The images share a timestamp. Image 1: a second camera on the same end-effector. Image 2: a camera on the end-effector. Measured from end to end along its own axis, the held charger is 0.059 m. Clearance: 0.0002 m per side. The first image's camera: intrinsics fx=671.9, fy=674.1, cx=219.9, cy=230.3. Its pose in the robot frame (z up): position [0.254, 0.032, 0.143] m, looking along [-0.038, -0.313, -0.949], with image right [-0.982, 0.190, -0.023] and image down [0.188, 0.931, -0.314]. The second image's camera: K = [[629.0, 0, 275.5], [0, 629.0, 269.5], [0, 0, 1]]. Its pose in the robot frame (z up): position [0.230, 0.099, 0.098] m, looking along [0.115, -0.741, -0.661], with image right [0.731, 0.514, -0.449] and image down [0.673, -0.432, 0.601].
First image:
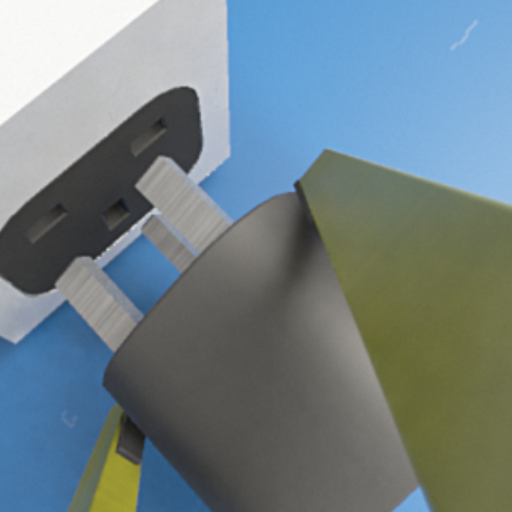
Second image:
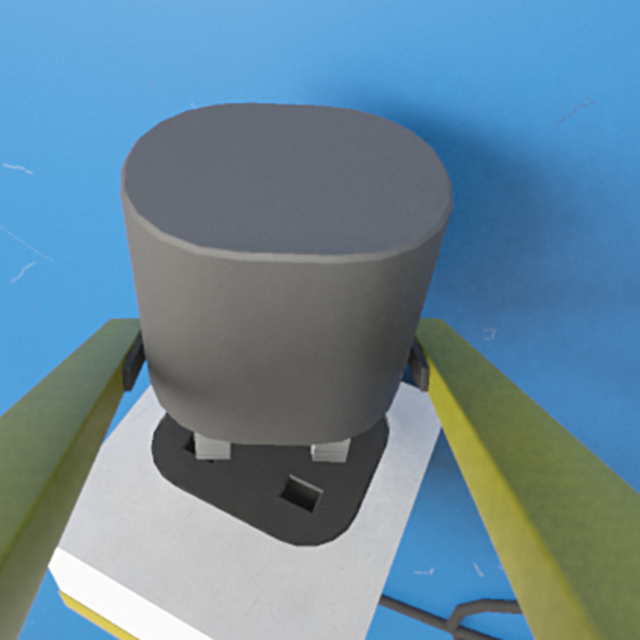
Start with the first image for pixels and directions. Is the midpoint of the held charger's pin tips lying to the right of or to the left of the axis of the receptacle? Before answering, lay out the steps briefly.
Tip at [136, 220], receptacle at [109, 199]
Gap along the axis ≈ 5.9 mm
Pushed straight in, it lands at [114, 197]
Its miss has a component of 5.4 px to the right
Scale that way ≈ 5.64 px/mm
Offset = 5.4 / 5.64 = 1.0 mm
=> Right

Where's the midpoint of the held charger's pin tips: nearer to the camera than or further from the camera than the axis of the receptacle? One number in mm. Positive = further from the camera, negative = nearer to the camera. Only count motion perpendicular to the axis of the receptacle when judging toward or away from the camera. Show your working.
The first image: tip at [136, 220], receptacle at [109, 199]
The second image: tip at [271, 410], receptacle at [272, 432]
Let g be the gap along the axis, d the offset away from the first image's camera, and s the offset to the right in the first image
s ≈ 1.0 mm
In the first image it looks 5.9 mm out along the axis: 0.92 g + 0.38 d = 5.9
In the second image it looks 4.4 mm out along the axis: 0.53 g + 0.81 d + 0.24 s = 4.4
Solving: g = 5.9 mm, d = 1.3 mm
=> 1.3

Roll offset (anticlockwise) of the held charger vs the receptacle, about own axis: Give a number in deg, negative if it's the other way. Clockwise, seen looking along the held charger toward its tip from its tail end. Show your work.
Across its tip, its midline runs from [89, 277] to [186, 160]
Matched to the receptacle, that would run from [75, 274] to [195, 169]
So it's rolled about 27° anticlockwise
=> 27
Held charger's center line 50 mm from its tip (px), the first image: [342, 436]
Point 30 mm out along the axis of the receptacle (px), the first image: [225, 321]
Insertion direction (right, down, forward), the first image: [-0.69, -0.69, 0.24]
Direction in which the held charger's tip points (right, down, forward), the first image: [-0.69, -0.69, 0.24]
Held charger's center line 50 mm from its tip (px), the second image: [284, 219]
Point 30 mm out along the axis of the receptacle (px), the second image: [279, 339]
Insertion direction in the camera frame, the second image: [-0.04, 0.72, 0.69]
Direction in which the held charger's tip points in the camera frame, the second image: [-0.04, 0.72, 0.69]
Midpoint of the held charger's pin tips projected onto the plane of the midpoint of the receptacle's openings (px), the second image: [270, 426]
